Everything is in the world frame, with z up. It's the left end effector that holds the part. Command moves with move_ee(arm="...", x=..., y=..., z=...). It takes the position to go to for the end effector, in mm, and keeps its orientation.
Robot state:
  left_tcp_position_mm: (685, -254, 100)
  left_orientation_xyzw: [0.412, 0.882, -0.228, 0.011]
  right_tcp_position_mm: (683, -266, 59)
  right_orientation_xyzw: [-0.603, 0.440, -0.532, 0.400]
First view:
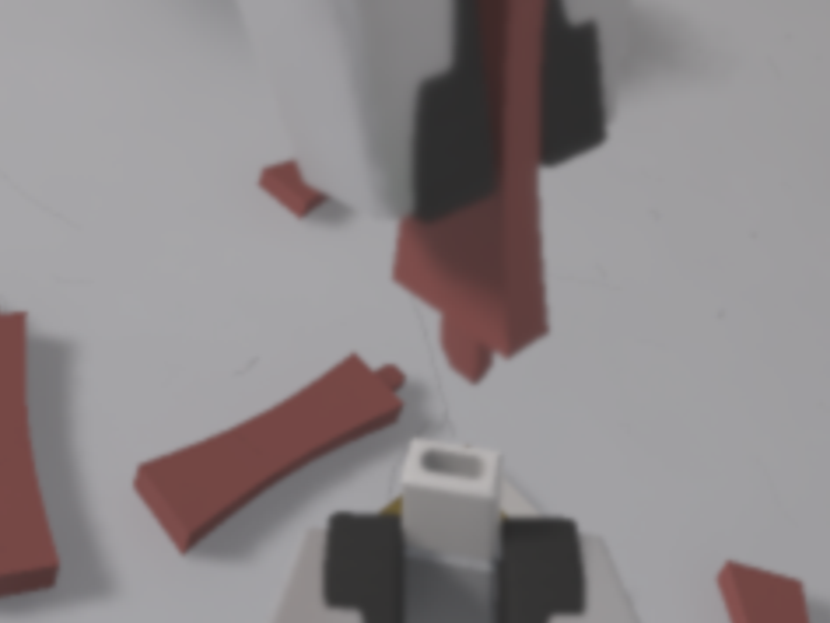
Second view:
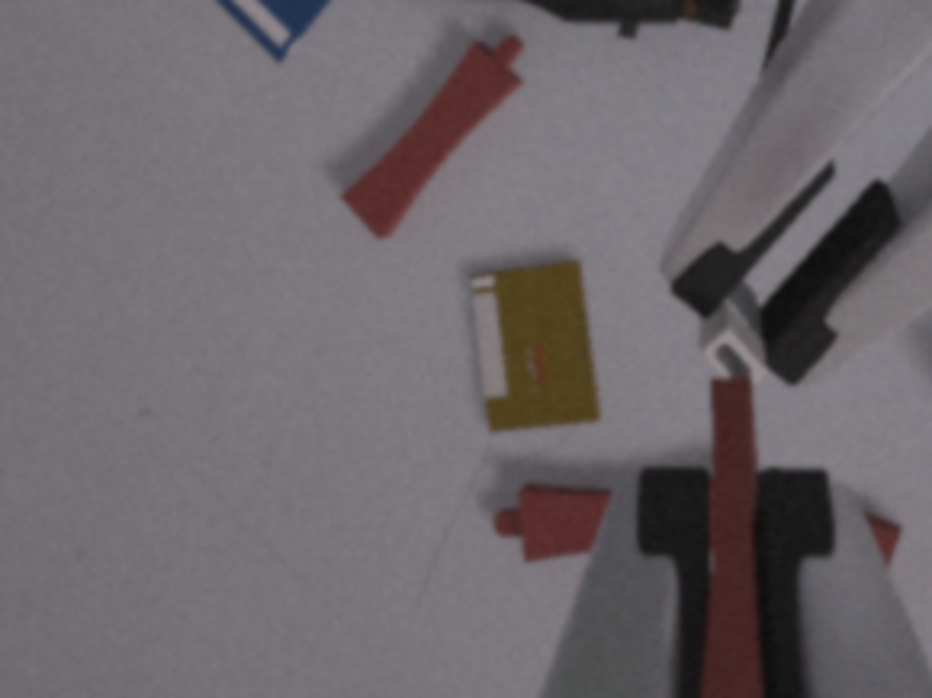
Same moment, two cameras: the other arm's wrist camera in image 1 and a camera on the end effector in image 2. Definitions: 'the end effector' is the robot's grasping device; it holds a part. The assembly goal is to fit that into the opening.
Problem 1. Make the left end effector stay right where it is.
move_ee(arm="left", x=685, y=-254, z=100)
